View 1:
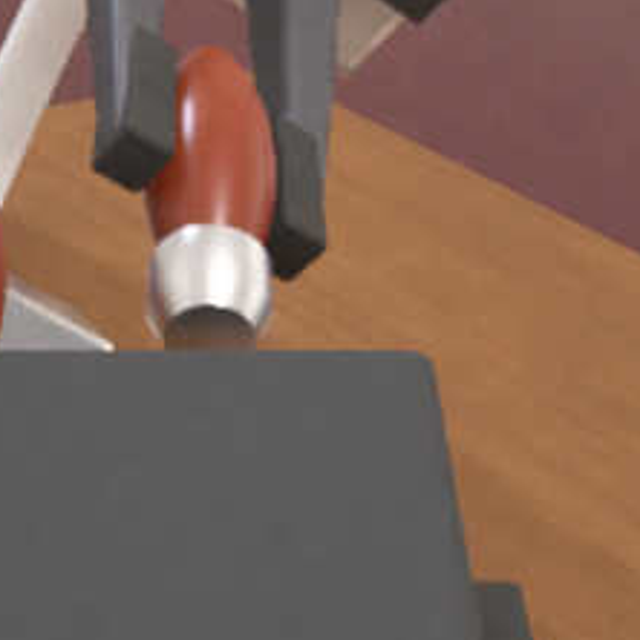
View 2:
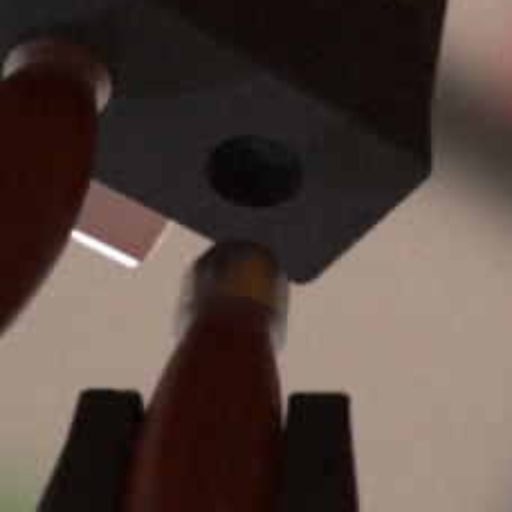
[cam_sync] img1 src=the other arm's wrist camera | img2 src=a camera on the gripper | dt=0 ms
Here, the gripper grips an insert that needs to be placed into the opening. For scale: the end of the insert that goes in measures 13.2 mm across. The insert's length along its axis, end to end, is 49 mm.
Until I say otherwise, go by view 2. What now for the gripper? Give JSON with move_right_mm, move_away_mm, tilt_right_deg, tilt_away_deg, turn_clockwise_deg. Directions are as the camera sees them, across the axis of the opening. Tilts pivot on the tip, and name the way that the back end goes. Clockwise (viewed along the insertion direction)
{"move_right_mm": 0.1, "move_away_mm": 0.0, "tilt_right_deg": 0, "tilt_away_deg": 0, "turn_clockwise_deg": 0}
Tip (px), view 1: [209, 338]
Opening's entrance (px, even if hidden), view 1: [209, 465]
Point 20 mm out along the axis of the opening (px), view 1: [209, 312]
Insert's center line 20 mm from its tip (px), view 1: [209, 211]
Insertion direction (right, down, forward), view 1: [0.00, 0.57, -0.82]
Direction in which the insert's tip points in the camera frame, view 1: [0.00, 0.57, -0.82]
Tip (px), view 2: [239, 265]
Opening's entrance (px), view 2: [254, 172]
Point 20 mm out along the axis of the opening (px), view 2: [236, 289]
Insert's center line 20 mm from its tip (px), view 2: [217, 408]
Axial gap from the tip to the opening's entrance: 16.2 mm
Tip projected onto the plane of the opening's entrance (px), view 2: [254, 172]
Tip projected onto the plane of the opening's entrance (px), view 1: [209, 464]
